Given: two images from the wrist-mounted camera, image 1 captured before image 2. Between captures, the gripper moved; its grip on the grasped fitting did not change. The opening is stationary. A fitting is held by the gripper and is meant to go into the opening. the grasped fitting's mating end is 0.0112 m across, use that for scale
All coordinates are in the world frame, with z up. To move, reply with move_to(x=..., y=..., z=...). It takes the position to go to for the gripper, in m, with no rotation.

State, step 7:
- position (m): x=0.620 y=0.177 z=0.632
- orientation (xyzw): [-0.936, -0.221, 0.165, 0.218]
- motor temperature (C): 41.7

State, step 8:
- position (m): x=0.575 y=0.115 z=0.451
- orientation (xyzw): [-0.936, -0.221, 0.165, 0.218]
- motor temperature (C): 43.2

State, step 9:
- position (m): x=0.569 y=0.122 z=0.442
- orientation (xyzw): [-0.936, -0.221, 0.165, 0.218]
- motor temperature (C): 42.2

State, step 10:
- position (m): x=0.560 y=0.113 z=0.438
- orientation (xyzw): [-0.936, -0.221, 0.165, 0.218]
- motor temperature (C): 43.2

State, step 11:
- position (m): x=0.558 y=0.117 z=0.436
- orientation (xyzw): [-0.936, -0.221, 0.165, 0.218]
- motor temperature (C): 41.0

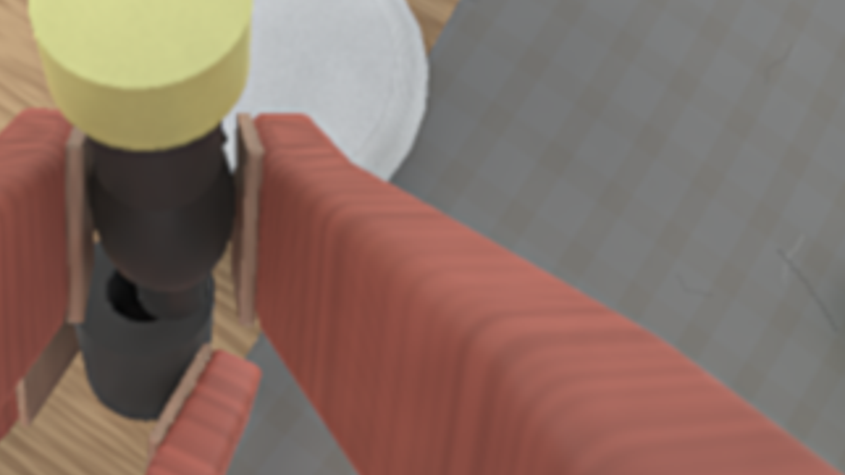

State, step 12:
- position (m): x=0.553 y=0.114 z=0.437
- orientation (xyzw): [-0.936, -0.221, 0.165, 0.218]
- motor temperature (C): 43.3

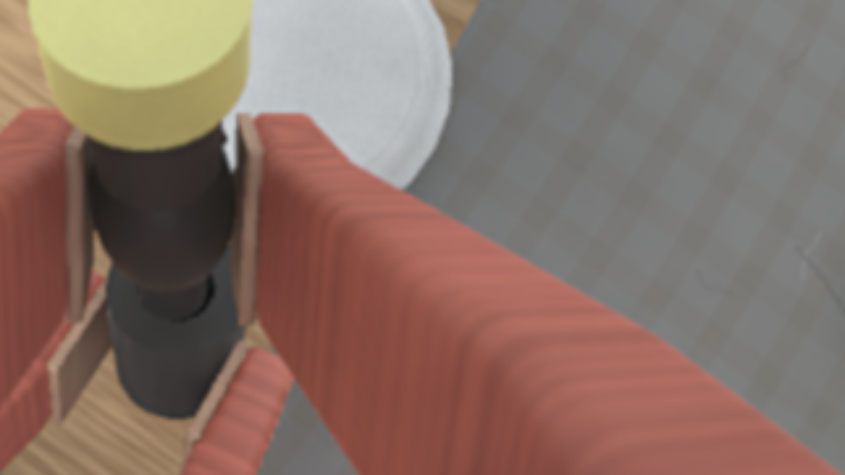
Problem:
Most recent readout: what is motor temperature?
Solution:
43.3 C
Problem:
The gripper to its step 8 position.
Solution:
move_to(x=0.575, y=0.115, z=0.451)
